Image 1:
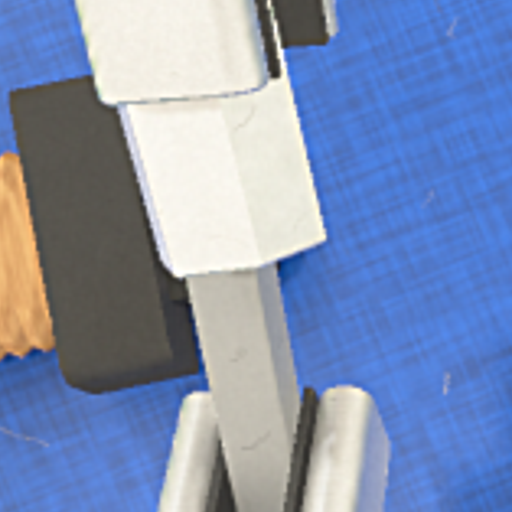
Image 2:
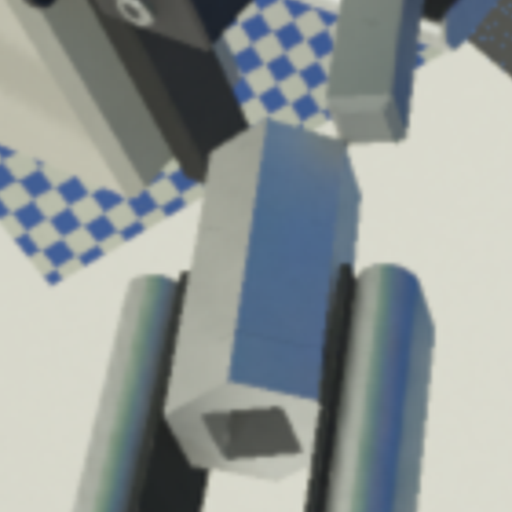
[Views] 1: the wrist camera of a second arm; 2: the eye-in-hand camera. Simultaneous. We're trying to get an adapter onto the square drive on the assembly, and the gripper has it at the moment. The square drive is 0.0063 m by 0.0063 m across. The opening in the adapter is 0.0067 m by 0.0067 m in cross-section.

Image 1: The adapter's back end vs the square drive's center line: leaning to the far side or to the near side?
Far side
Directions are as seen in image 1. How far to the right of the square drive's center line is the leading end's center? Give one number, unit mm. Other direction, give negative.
+1.3
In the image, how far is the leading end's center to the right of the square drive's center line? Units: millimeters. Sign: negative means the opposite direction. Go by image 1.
+1.3
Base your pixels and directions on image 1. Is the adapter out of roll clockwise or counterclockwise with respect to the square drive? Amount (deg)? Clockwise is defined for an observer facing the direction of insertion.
1° clockwise
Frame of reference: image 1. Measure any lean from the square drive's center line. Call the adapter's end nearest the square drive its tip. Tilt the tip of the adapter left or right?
Left
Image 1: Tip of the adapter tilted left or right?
Right
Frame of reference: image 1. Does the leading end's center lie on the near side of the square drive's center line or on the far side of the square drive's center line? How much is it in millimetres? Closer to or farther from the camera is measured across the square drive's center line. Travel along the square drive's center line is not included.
9.4 mm to the near side
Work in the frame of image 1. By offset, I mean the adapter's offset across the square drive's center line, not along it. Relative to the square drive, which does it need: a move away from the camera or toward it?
away
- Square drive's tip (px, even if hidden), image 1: [224, 234]
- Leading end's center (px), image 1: [244, 253]
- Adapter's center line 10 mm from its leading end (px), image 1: [212, 131]
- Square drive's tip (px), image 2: [365, 128]
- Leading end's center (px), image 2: [288, 171]
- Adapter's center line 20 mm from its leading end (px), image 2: [266, 336]
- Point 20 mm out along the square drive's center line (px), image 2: [340, 308]
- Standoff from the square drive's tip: 0.8 mm
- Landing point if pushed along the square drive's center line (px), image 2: [289, 164]
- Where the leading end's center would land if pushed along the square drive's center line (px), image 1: [246, 262]
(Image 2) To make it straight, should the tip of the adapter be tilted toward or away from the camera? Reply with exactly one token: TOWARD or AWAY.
TOWARD
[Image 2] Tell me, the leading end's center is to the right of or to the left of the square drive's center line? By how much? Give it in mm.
6.2 mm left
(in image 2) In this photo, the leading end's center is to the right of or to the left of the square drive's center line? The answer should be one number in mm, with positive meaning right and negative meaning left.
-6.2
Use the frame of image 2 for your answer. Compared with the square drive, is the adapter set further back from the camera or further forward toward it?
Further back
